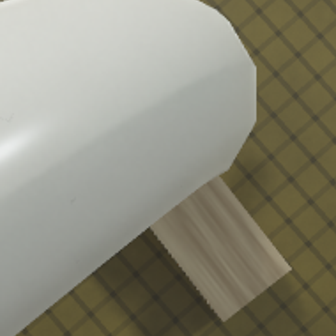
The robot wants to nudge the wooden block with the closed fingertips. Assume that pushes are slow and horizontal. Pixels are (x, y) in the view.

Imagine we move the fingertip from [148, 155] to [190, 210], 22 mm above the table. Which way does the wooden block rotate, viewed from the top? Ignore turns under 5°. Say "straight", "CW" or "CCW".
straight
